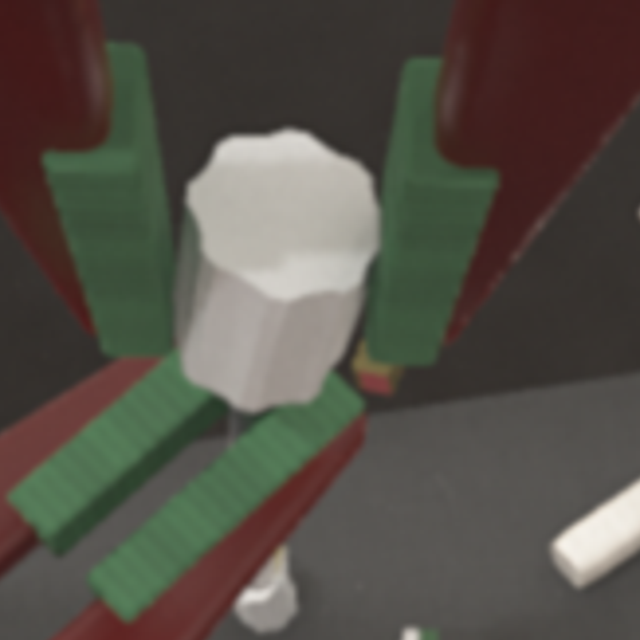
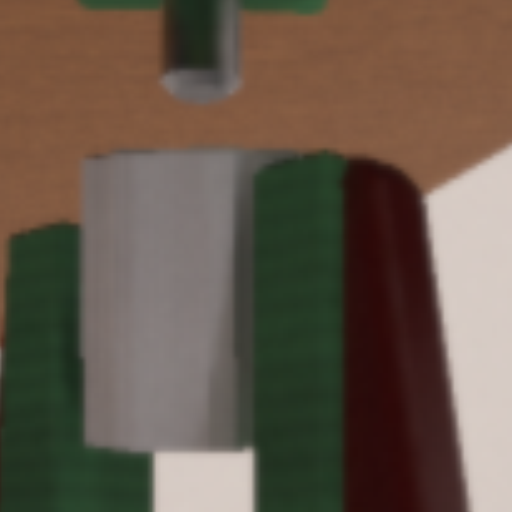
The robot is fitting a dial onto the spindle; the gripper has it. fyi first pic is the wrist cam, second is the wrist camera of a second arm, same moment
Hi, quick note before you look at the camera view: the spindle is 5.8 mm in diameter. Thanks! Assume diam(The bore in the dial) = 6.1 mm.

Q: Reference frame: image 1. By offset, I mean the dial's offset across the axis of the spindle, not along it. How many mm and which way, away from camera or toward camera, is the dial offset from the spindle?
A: 1.1 mm away from the camera.
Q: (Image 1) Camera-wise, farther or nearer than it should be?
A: Farther
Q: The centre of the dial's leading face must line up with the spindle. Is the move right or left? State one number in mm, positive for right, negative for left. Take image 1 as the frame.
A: -0.6
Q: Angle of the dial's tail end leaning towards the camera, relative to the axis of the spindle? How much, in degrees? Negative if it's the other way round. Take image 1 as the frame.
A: -9
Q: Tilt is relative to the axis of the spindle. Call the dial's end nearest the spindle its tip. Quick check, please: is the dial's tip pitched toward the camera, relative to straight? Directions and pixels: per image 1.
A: Yes
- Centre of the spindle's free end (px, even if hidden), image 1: [250, 362]
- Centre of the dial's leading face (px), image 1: [256, 335]
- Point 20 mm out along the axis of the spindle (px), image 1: [249, 281]
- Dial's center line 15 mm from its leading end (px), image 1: [279, 249]
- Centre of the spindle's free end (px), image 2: [201, 94]
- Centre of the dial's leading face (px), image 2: [206, 158]
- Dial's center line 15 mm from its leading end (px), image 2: [208, 365]
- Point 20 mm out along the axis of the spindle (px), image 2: [198, 367]
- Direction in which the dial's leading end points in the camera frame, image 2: [-0.01, -1.00, -0.01]
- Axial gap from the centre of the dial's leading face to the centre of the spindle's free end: 4.4 mm
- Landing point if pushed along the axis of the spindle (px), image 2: [206, 99]
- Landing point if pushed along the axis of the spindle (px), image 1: [256, 351]
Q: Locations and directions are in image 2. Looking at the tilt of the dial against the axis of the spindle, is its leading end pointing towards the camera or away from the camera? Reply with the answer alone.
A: Towards
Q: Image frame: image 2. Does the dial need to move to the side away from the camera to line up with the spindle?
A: No
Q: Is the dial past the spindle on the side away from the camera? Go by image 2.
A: Yes
